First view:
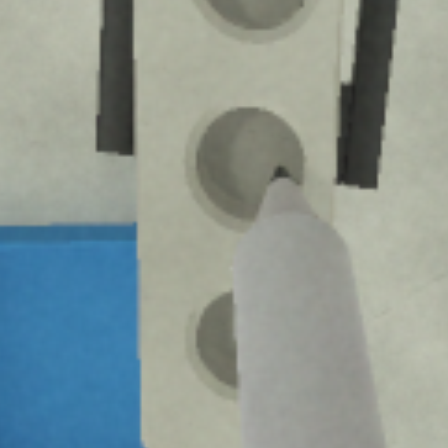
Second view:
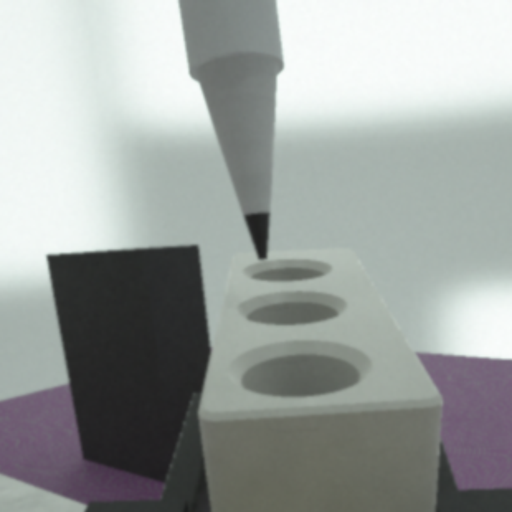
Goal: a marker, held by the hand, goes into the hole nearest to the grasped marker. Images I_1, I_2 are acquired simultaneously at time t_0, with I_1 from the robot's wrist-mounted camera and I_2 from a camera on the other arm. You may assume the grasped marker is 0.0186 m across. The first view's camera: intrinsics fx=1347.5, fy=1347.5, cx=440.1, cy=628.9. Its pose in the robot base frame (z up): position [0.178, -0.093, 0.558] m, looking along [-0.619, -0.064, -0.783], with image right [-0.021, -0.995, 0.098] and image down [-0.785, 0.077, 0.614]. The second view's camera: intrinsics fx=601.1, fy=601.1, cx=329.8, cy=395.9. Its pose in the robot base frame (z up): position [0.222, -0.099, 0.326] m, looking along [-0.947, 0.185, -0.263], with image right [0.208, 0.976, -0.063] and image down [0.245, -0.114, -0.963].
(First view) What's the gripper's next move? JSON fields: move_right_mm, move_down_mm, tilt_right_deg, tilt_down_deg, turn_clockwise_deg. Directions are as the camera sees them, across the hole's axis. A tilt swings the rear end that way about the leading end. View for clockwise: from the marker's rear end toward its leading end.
{"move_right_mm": -5.6, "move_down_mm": 0.8, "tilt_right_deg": -3, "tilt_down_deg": -16, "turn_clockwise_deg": 0}

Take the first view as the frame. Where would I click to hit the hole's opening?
(250, 166)

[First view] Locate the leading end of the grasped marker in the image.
(280, 170)

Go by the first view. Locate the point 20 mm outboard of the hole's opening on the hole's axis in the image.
(246, 184)

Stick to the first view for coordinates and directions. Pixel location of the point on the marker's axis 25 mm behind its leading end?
(288, 237)

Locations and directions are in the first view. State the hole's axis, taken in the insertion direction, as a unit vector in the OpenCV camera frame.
[-0.09, -0.45, 0.89]

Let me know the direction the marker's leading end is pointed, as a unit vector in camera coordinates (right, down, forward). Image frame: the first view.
[-0.14, -0.67, 0.73]

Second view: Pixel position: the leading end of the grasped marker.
(263, 259)

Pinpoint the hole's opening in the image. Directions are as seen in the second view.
(292, 306)

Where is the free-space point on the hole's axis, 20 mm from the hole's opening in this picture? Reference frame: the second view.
(287, 210)

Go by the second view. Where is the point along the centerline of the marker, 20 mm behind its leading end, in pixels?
(248, 156)

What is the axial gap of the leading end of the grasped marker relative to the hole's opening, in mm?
10.6

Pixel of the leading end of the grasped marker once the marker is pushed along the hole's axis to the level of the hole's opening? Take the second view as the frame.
(266, 309)

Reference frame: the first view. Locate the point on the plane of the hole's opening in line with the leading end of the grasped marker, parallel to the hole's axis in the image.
(281, 161)
